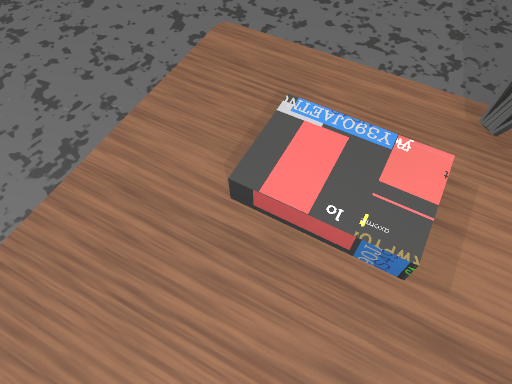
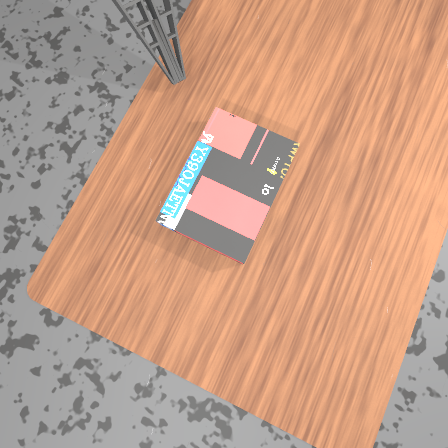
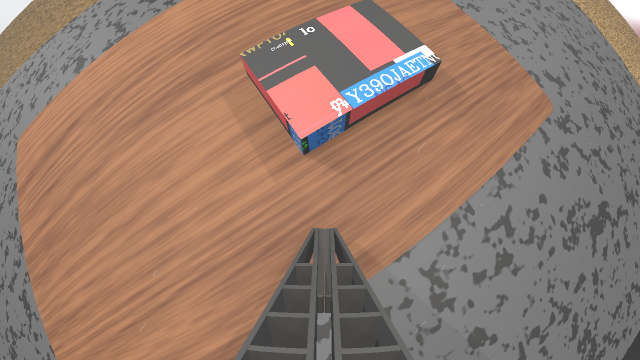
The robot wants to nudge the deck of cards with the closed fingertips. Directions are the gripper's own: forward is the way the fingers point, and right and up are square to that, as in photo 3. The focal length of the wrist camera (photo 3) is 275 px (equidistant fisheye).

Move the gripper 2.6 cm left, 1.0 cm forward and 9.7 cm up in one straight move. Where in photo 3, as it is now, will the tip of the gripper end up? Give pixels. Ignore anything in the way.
[257, 3]

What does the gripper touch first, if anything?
Nothing

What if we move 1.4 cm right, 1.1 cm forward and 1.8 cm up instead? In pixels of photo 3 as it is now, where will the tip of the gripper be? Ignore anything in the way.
[356, 187]
